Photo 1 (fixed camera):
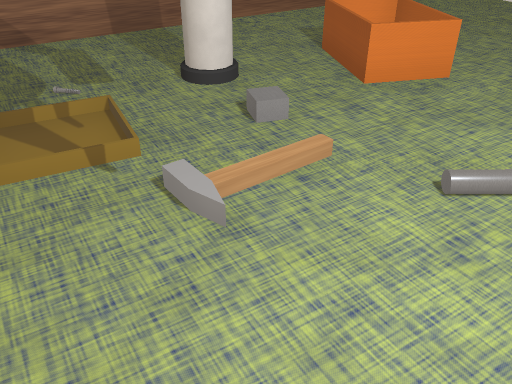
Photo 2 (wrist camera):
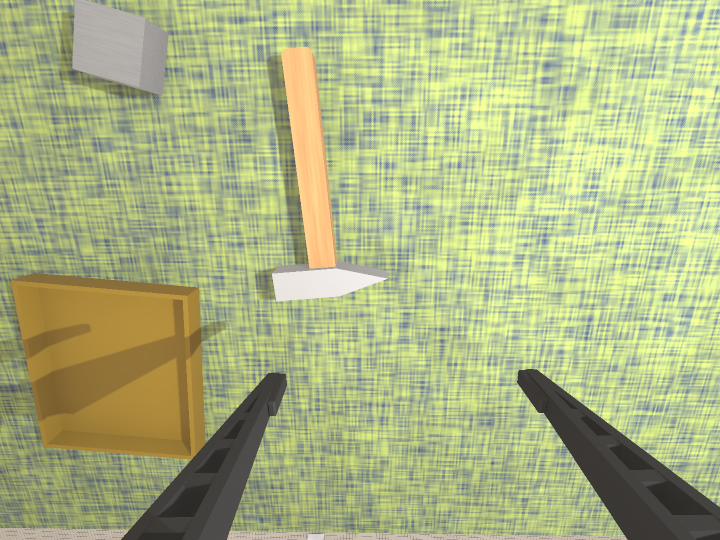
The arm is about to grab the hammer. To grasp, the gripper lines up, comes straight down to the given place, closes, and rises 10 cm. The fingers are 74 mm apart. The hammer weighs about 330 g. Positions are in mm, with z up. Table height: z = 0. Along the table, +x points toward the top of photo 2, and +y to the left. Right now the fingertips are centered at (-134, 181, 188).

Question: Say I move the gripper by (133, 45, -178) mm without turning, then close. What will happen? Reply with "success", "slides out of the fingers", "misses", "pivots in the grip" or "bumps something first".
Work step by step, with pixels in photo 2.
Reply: Open fingertips: (267, 69) and (371, 66)
Their height above the table: 10 mm
Way in: clear.
The fingers overlap it by 8 mm from their tips.
Width at the pads: 20 mm
Once gripped, the pads press on it head-on.
Weight: about 330 g
Center of mass: (320, 268), 147 mm horizontally from the middle of where it's gripped
That's more twist than the pads can resist.
Answer: pivots in the grip
